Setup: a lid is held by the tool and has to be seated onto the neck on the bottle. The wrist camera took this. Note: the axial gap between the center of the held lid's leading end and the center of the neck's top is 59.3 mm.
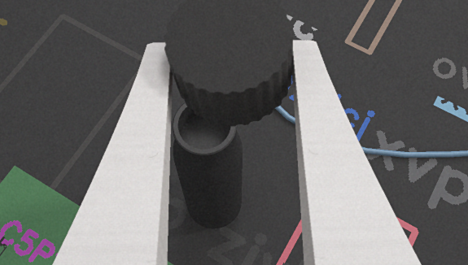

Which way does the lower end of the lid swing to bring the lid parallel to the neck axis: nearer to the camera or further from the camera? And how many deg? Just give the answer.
further, 1.1°
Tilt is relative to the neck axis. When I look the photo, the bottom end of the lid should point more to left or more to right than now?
left
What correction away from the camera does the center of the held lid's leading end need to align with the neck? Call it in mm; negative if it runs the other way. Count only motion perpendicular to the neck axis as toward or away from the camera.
12.2
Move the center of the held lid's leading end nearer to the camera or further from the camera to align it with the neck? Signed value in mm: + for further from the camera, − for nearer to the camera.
12.2
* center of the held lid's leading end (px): (234, 73)
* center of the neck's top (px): (204, 124)
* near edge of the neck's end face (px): (206, 153)
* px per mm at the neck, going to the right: 3.0
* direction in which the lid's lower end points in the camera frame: [0.07, 0.47, 0.88]
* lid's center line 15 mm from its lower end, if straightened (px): (234, 41)
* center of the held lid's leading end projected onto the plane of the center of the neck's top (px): (235, 156)
